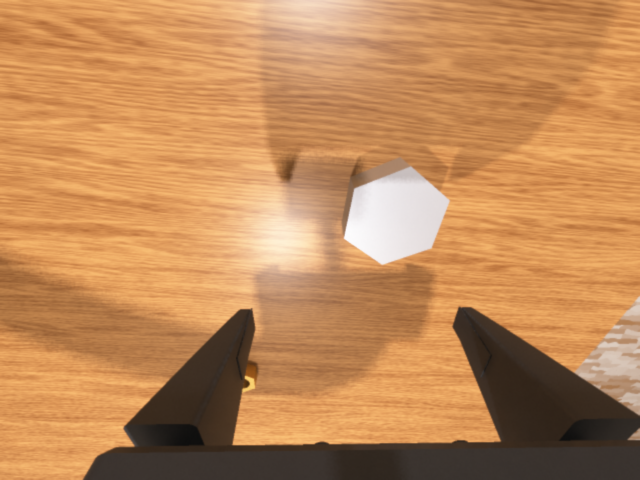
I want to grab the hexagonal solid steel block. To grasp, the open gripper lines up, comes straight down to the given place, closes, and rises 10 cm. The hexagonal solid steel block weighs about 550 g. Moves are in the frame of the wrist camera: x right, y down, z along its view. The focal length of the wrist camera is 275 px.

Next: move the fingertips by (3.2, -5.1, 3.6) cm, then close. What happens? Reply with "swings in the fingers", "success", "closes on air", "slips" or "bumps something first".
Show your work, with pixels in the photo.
Open fingertips: (319, 218) and (477, 217)
Their height above the table: 2.7 cm
Way in: clear.
Between the pads: nothing. They close 0.4 cm short of it.
Answer: closes on air
